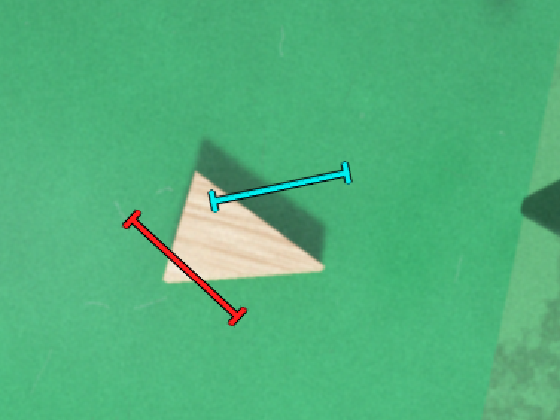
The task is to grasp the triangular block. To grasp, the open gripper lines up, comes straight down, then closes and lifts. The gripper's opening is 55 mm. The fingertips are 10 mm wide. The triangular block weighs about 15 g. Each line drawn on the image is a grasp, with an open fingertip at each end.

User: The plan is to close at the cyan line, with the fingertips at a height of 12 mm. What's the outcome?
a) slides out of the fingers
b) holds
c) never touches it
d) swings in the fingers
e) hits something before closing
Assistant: e
